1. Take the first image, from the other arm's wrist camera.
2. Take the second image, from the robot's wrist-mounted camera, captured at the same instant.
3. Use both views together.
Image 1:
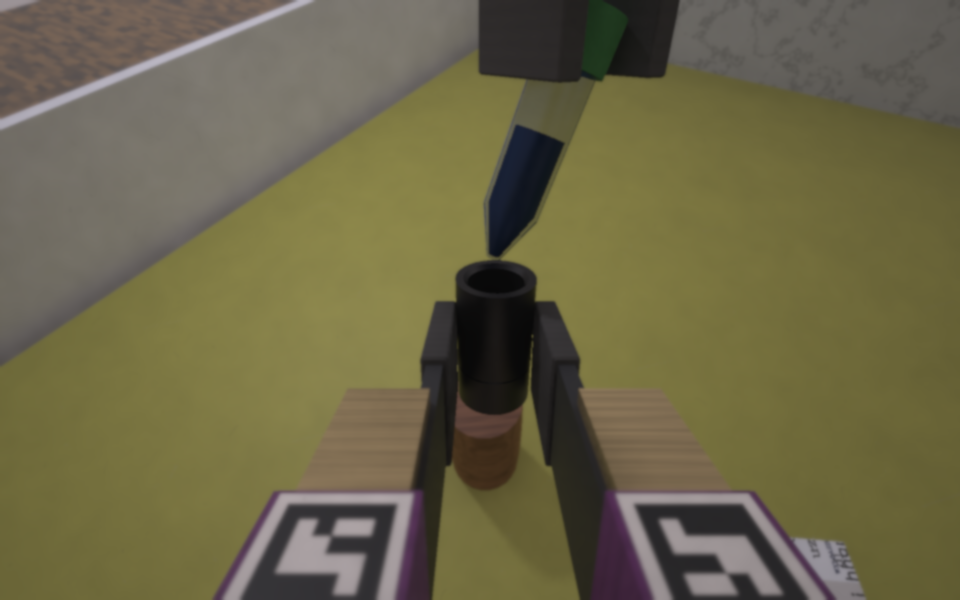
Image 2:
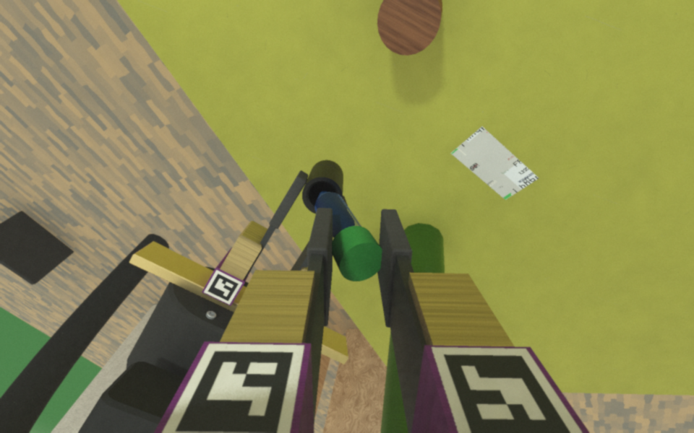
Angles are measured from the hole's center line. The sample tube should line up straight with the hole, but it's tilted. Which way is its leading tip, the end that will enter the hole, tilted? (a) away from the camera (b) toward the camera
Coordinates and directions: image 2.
b

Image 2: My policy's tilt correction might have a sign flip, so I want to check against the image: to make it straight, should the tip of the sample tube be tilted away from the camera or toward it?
The tip should be tilted away from the camera.

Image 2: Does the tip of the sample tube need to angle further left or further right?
Further right

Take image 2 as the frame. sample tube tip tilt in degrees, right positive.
-19

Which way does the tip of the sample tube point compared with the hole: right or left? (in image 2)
Left

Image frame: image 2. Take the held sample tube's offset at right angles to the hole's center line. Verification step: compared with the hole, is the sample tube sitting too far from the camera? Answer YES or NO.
NO

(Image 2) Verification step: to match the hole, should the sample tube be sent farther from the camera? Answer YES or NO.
YES

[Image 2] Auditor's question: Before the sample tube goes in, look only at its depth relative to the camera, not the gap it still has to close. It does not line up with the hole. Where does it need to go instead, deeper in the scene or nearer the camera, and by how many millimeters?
Deeper in the scene, 2.6 mm
